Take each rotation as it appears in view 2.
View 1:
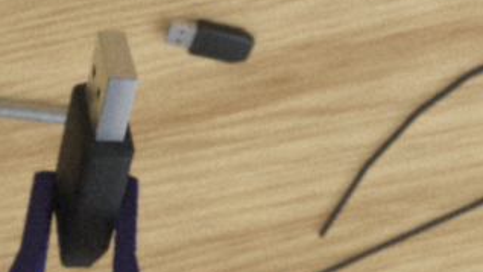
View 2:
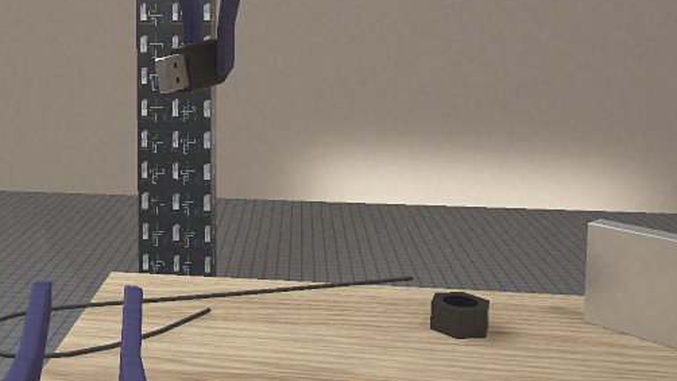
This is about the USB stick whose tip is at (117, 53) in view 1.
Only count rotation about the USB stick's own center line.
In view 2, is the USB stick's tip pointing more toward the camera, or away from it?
toward
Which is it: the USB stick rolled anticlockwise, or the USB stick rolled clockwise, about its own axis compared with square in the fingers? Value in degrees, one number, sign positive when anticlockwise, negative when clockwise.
12
